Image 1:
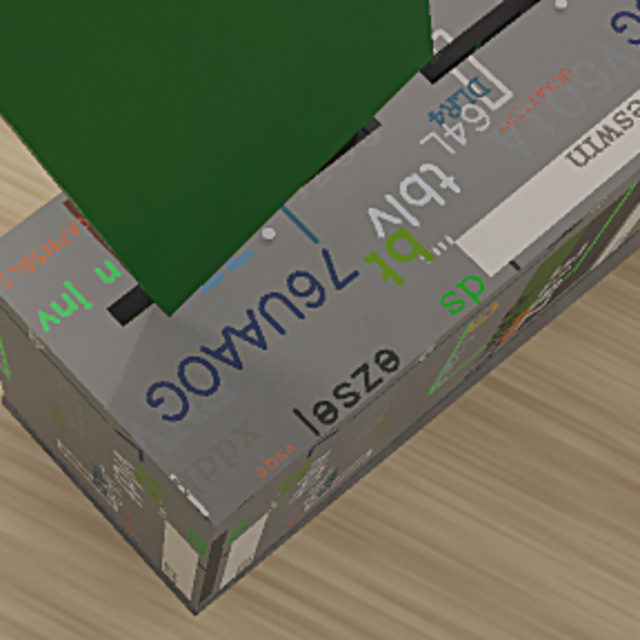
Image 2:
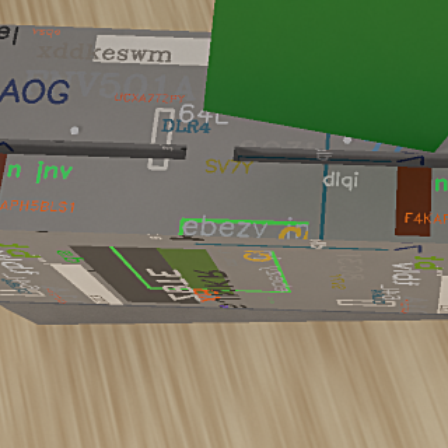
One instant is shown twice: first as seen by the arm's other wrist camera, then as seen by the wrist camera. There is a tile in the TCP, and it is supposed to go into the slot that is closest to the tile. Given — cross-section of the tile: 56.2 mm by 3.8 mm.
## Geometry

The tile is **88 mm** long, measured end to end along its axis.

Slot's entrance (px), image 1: [248, 214]
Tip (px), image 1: [292, 181]
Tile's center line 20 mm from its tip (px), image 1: [268, 120]
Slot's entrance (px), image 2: [346, 157]
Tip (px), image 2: [324, 125]
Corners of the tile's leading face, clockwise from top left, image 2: [204, 96], [434, 139], [433, 153], [203, 111]
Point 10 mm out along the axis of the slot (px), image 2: [343, 136]
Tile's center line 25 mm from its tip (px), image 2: [347, 75]
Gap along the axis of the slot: 8.6 mm
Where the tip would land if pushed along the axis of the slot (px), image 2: [327, 144]
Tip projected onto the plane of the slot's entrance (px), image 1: [285, 211]
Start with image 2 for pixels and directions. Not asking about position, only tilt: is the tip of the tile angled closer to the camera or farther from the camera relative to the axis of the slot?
Farther
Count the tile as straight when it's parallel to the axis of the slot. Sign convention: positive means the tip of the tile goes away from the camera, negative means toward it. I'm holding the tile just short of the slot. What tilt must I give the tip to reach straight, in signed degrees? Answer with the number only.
-9
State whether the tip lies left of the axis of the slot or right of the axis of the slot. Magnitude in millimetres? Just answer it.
4.1 mm left
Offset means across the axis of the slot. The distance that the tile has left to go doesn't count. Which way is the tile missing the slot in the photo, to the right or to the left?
It's missing it to the left.
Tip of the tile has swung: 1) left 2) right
1
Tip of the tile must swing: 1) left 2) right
2
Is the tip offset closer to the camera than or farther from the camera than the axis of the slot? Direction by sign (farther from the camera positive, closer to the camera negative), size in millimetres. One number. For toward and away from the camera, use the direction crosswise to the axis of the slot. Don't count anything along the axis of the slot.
4.4
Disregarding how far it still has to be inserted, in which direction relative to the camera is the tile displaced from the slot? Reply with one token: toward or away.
away
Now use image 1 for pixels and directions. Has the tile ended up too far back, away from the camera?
Yes
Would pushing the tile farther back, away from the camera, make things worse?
Yes
